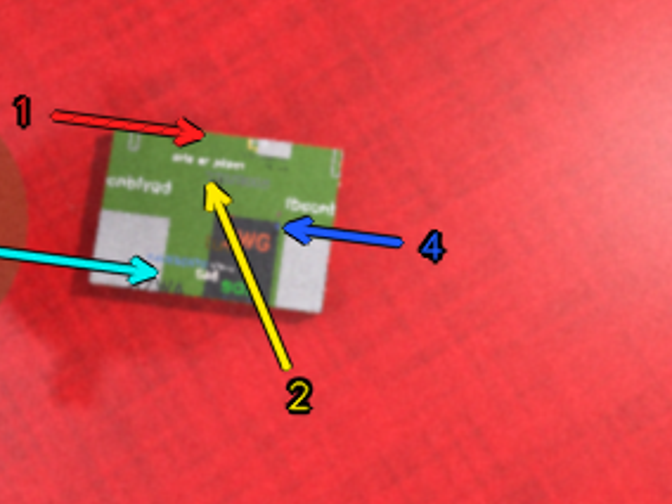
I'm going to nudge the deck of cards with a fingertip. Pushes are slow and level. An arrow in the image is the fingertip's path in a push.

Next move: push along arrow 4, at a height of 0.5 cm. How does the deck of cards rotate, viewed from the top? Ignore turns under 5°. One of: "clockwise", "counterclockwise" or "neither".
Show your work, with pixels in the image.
The push goes from (398, 242) to (288, 228).
In the image, it goes mostly left.
The center of mass is at (219, 217).
The push's line passes through the center of mass.
Pushing left, through the center of mass, slides it with almost no turn.
Answer: neither
